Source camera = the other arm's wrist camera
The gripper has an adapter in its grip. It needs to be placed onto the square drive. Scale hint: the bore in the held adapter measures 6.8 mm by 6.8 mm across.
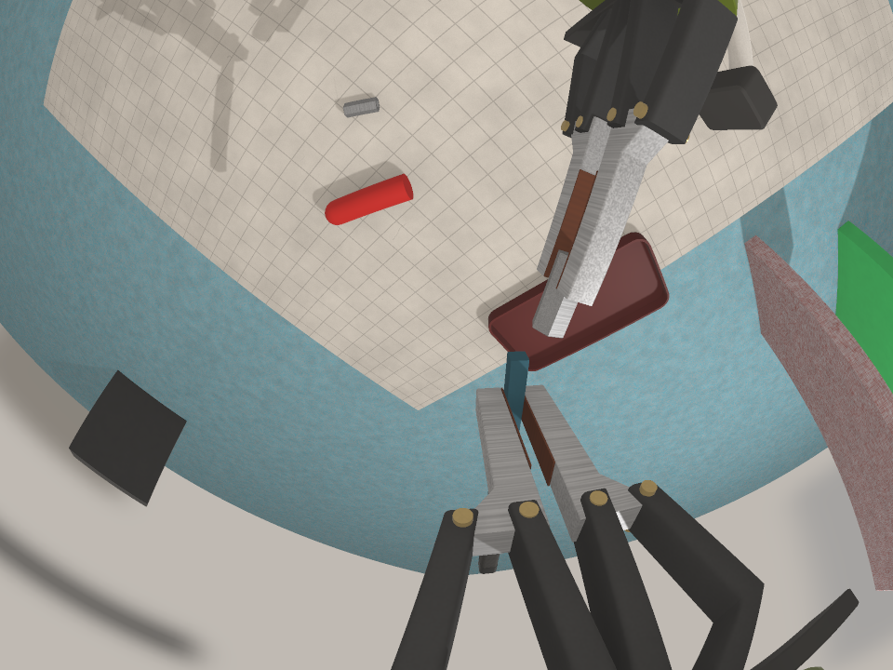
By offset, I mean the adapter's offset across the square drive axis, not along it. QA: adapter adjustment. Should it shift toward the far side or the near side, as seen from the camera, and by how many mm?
Near side, 15.7 mm

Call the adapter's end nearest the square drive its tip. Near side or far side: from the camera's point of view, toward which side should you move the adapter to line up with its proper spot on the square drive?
Near side

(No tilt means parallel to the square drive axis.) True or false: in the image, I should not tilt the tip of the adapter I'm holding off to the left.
True

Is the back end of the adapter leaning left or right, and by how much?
Right, 15°

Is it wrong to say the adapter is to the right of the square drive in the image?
No

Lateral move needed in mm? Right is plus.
-9.0 mm

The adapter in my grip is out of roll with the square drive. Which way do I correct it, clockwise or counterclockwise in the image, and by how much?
Clockwise, by 12°.
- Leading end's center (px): [547, 329]
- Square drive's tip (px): [518, 355]
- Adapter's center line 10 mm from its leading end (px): [557, 305]
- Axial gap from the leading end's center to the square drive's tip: 3.7 mm
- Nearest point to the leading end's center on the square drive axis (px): [519, 346]
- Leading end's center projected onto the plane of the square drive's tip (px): [545, 338]
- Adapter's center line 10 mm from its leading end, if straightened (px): [550, 304]
